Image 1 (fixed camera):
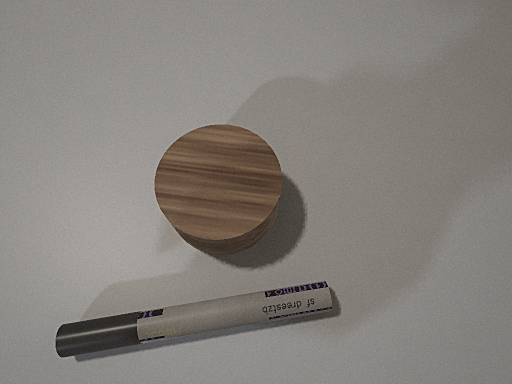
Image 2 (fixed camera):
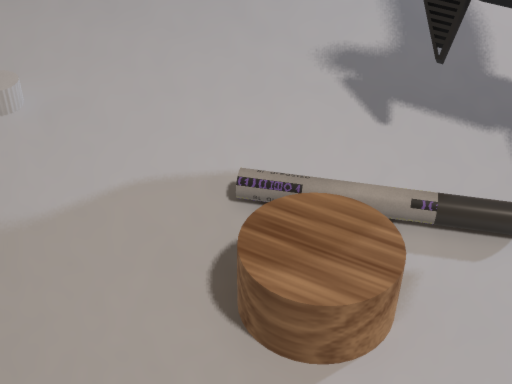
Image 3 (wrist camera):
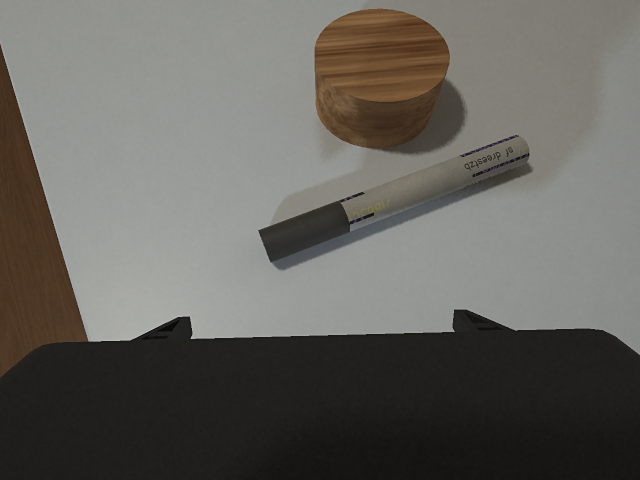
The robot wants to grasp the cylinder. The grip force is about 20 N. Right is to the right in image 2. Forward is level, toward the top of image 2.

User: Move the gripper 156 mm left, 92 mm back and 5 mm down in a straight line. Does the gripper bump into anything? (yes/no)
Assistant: no
